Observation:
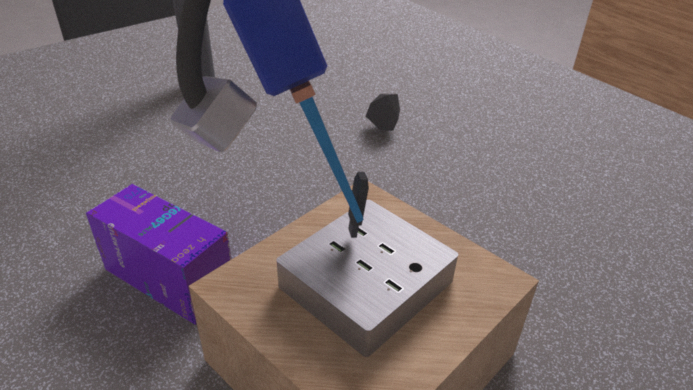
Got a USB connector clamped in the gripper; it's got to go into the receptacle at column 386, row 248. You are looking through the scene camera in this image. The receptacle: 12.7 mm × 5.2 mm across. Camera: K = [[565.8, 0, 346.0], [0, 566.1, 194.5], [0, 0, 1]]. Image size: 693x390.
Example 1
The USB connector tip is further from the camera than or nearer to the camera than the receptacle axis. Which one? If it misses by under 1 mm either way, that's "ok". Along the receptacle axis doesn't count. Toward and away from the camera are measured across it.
Further
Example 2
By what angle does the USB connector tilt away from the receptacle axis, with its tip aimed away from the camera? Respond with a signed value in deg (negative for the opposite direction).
-8.1
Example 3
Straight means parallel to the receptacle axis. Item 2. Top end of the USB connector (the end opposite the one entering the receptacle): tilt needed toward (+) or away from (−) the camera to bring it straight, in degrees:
8.1°
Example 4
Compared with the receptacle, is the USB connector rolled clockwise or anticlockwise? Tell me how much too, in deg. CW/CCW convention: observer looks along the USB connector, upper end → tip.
Clockwise, 35.9°
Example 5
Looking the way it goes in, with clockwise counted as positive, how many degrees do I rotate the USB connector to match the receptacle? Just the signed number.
-35.9
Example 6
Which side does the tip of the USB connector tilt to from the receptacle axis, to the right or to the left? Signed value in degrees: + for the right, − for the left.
-6.2
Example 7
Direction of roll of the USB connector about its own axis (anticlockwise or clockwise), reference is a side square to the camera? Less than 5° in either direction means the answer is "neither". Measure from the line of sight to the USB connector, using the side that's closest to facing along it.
Anticlockwise
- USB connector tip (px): [352, 233]
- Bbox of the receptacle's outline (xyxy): [377, 242, 395, 254]
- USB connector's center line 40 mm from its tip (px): [360, 186]
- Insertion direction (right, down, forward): [-0.02, 0.78, 0.62]
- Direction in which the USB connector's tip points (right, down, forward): [-0.14, 0.85, 0.50]
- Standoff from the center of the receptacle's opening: 6.9 mm
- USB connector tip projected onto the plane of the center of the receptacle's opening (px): [352, 240]
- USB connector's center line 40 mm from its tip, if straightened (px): [354, 190]
